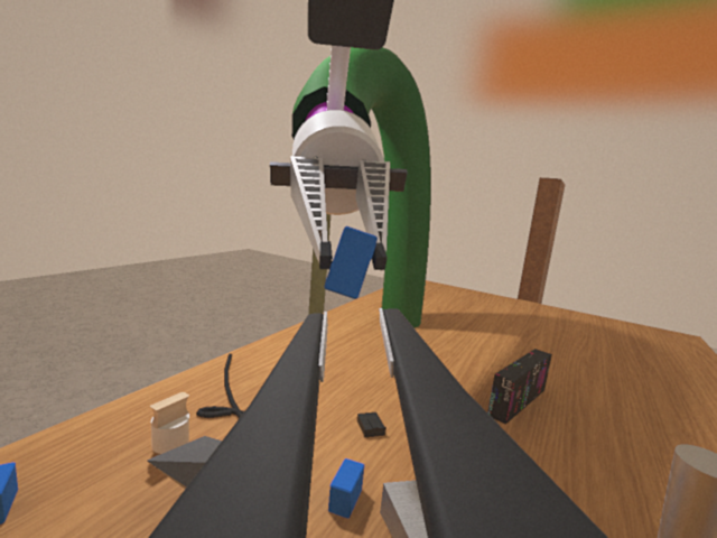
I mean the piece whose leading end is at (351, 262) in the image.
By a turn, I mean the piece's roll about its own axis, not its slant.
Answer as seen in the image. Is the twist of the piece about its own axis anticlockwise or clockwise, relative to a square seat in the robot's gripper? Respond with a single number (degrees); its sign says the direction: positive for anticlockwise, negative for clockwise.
-18
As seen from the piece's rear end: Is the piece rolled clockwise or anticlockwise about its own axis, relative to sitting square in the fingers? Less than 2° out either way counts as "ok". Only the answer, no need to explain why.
anticlockwise
